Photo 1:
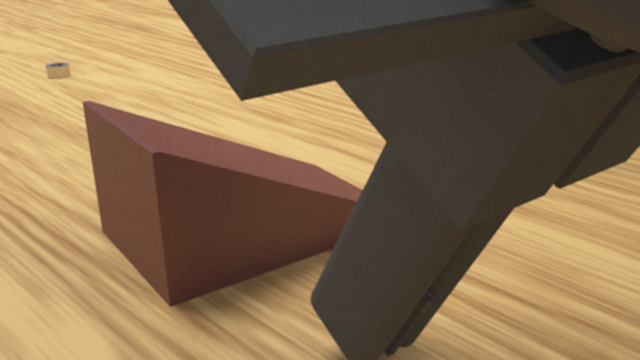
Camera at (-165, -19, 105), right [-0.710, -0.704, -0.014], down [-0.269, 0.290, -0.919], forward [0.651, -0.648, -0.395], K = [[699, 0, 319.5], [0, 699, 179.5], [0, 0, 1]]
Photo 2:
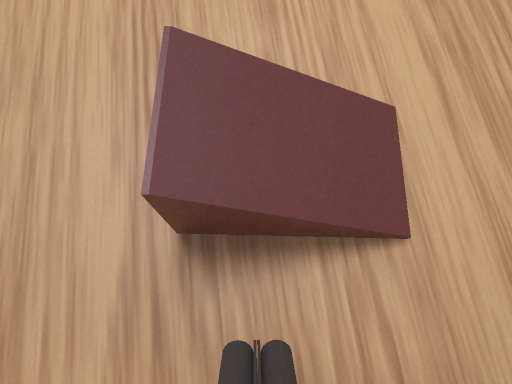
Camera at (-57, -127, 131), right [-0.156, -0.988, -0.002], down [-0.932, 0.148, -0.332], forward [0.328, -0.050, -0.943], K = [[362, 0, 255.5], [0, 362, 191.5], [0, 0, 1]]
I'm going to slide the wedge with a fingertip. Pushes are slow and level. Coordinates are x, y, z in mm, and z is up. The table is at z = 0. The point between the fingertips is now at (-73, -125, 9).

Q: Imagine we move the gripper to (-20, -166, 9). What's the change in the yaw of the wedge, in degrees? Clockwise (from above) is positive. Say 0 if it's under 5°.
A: -28
